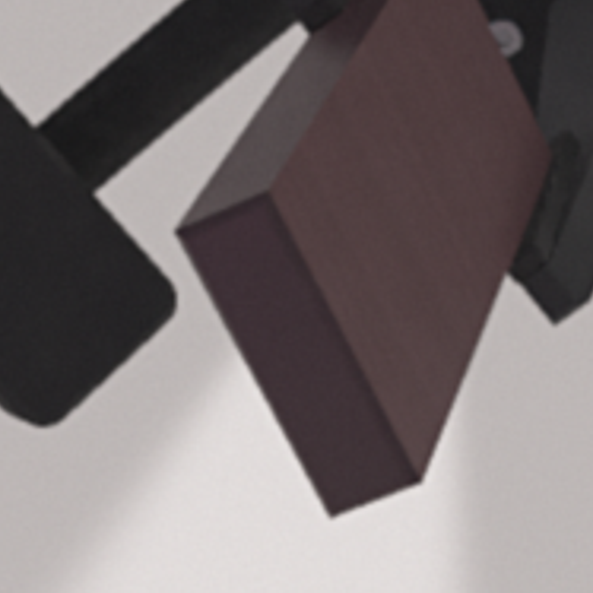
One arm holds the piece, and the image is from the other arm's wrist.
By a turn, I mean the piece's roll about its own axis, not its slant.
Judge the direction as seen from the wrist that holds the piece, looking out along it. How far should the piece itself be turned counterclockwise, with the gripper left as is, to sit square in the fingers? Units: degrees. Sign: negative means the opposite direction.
-13
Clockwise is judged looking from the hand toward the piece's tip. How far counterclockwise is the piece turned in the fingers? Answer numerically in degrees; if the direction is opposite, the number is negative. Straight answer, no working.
13
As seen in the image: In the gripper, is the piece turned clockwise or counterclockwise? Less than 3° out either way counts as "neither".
Clockwise
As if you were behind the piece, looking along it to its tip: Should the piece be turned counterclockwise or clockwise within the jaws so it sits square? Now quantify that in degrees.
Clockwise, 13°
